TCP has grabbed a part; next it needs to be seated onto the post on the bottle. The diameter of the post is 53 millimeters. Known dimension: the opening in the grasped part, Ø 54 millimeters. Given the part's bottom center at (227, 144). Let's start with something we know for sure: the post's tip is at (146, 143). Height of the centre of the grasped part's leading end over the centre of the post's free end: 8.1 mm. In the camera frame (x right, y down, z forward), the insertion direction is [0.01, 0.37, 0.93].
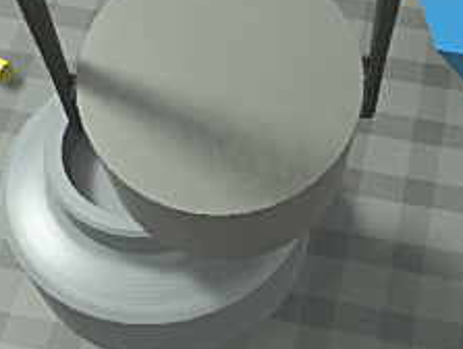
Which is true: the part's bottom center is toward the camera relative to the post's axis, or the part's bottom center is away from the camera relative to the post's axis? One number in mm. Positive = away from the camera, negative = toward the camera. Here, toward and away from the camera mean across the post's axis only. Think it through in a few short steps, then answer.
Bottom at (227, 144), post at (146, 143)
Gap along the axis ≈ 8.1 mm
Pushed straight on, it lands at (228, 164)
Its miss has a component of 34.2 px toward the camera
Scale that way ≈ 3.32 px/mm
Offset = 34.2 / 3.32 = 10.3 mm
Answer: -10.3
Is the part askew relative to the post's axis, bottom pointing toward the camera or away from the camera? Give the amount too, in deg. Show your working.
Bottom at (227, 144)
20 mm back along its center line: (222, 102)
If it were straight, that would be at (221, 87)
The difference has a component of 14.0 px toward the camera
At about 3.78 px/mm, that's 14.0 / 3.78 = 3.7 mm
Its back end leans asin(3.7 / 20) = 11° that way, so its bottom points away from the camera
Answer: 11° away
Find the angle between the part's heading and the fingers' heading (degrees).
15
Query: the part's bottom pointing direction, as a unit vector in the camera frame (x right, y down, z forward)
[-0.01, 0.19, 0.98]
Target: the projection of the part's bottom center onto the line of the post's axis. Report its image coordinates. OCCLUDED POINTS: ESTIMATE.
(141, 122)
